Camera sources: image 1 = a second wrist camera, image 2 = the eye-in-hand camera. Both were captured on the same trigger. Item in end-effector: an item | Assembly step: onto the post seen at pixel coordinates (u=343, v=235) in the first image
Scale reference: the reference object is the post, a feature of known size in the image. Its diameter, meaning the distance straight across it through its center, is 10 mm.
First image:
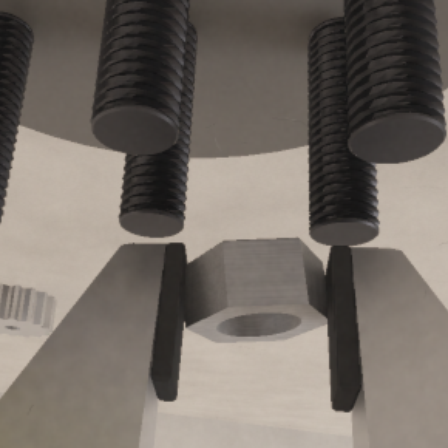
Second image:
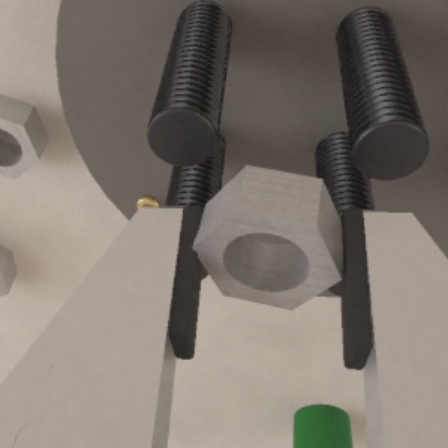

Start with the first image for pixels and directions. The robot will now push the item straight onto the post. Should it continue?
Not yet. Swing the item's back end 7.0° left, pivoting on its leading end. Shift the item 12.2 mm right and 8.0 mm away from the camera. Then slide it straight on.
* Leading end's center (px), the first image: [252, 263]
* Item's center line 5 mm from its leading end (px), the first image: [255, 299]
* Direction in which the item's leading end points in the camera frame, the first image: [-0.04, -0.93, 0.38]
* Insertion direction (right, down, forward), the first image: [0.08, -0.94, 0.34]
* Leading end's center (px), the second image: [274, 216]
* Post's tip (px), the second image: [181, 139]
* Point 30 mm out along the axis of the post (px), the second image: [145, 313]
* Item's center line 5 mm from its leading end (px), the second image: [269, 243]
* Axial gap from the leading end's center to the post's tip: 7.2 mm
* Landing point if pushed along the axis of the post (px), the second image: [275, 181]
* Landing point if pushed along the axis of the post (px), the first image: [253, 212]
